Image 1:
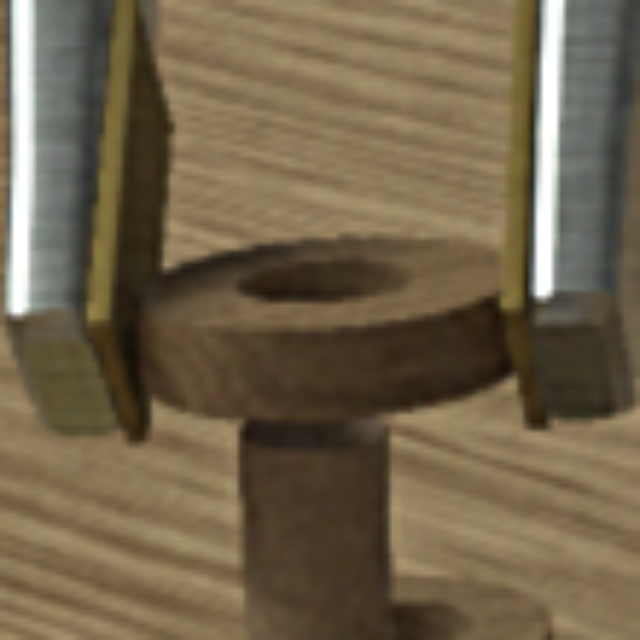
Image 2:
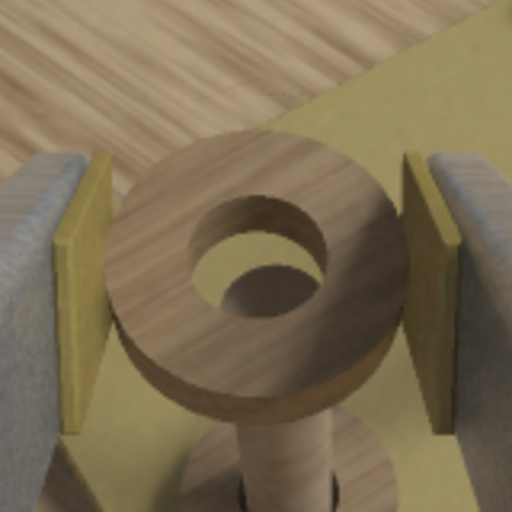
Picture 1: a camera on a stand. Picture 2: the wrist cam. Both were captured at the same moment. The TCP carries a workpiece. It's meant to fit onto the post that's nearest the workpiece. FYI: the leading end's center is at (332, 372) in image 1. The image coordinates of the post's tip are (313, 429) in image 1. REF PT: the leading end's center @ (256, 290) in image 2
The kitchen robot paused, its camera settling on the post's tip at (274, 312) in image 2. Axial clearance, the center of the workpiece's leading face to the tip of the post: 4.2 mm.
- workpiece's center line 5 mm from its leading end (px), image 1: (327, 304)
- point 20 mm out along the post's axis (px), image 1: (305, 155)
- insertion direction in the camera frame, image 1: [0.02, 0.95, 0.31]
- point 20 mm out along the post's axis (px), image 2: (265, 196)
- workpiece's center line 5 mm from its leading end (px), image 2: (256, 264)
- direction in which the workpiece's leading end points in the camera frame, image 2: [0.00, 0.51, 0.86]
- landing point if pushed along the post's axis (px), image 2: (259, 312)
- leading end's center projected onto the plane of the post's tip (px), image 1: (334, 429)
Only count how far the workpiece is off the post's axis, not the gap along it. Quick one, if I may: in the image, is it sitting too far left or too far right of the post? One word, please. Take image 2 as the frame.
left
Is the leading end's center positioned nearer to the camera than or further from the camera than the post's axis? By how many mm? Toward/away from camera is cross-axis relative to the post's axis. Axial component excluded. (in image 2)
further, 0.2 mm
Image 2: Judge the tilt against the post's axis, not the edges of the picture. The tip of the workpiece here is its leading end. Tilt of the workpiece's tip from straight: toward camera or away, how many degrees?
Away, 2.1°
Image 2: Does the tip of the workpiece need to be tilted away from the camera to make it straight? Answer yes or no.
no
